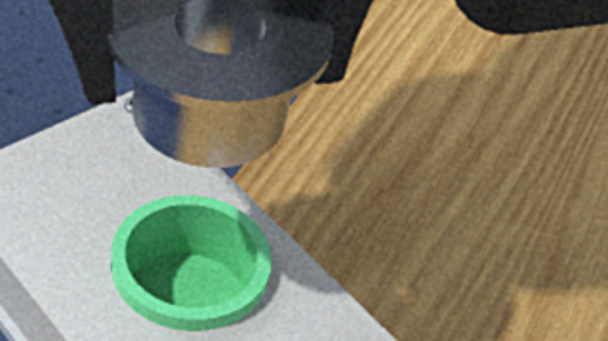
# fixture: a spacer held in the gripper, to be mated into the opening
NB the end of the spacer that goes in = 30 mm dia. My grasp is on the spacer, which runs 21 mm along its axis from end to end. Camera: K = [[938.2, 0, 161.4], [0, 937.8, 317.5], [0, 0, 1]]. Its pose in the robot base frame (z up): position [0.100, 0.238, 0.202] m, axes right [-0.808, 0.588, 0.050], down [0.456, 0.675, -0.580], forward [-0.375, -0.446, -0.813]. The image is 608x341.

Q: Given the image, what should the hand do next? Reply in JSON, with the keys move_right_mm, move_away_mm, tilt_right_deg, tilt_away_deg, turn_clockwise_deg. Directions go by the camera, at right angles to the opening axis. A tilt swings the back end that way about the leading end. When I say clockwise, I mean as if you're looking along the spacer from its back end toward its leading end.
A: {"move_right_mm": -0.2, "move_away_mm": -0.1, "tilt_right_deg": 0, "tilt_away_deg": 0, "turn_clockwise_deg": 0}
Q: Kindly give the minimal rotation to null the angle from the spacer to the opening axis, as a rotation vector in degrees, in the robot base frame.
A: [0, 0, 0]
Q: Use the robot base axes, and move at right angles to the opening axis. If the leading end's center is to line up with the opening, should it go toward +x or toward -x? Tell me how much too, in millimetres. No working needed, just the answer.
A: +x, 0.2 mm
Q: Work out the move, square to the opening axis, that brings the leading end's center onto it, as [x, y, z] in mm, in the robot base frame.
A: [0.2, -0.1, 0.0]
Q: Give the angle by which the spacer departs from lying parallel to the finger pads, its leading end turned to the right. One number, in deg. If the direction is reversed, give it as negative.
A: 0
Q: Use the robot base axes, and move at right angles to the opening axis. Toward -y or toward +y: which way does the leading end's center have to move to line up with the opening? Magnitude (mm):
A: -y, 0.1 mm
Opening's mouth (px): (191, 253)
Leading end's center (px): (209, 112)
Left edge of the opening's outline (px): (125, 246)
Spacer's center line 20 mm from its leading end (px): (219, 27)
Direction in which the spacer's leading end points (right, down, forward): [-0.05, 0.58, 0.81]
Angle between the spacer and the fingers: 29°
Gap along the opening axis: 43.3 mm
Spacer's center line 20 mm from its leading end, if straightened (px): (219, 27)
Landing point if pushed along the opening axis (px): (192, 253)
